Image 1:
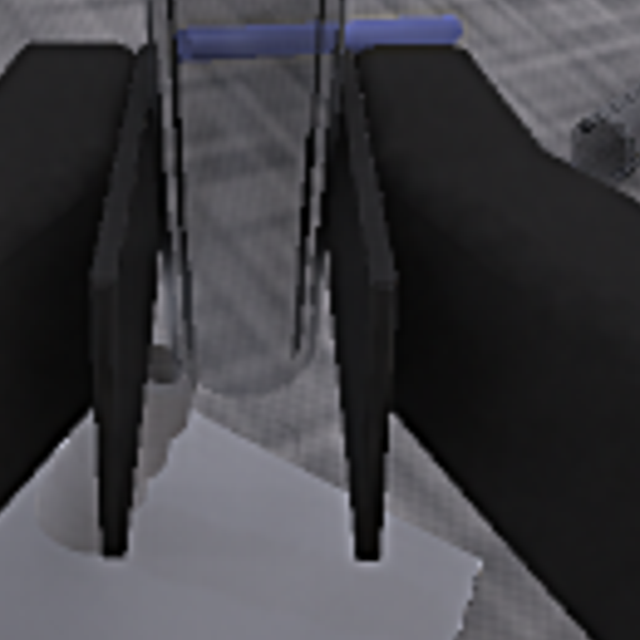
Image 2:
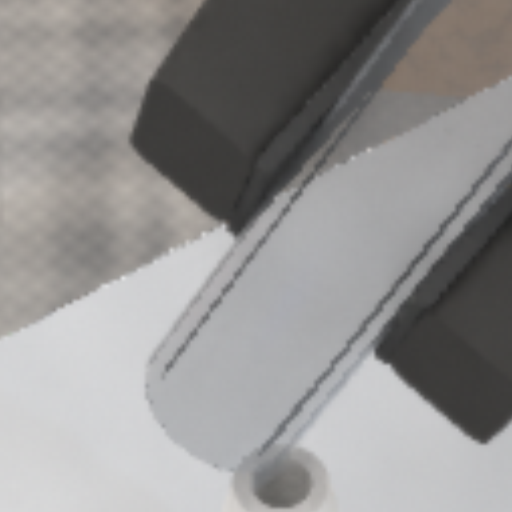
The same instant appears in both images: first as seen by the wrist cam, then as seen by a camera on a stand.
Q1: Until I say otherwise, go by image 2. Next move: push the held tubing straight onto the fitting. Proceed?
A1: No. Swing the held tubing's back end 25° left, pivoting on its leading end. Shift the held tubing 3.8 mm right and 2.5 mm closer to the camera. Then slide it straight on.
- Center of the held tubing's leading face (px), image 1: (242, 333)
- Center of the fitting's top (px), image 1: (158, 363)
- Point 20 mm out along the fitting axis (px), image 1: (259, 166)
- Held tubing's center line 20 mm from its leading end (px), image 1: (244, 170)
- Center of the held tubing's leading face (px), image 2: (221, 403)
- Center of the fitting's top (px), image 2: (281, 483)
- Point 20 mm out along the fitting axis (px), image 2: (283, 289)
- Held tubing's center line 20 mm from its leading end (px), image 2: (363, 219)
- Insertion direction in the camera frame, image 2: [-0.02, 0.51, 0.86]
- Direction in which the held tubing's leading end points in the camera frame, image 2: [-0.45, 0.47, 0.76]
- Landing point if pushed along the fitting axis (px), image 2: (221, 450)
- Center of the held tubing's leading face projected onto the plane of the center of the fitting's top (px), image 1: (218, 378)
